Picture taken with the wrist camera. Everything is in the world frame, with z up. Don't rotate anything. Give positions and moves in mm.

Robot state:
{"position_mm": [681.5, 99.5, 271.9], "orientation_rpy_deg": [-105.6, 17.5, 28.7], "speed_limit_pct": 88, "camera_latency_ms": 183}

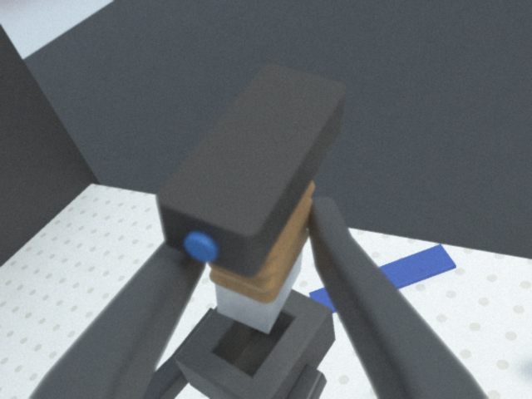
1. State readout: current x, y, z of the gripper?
[681.5, 99.5, 271.9]
